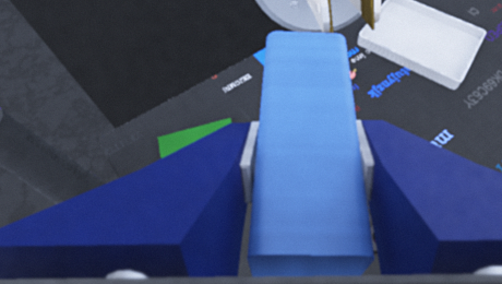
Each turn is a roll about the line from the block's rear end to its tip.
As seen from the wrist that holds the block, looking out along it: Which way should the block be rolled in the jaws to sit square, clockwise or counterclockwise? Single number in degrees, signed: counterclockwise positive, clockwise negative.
+4
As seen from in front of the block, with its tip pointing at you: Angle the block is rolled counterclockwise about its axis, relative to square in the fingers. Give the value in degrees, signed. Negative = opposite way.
+4
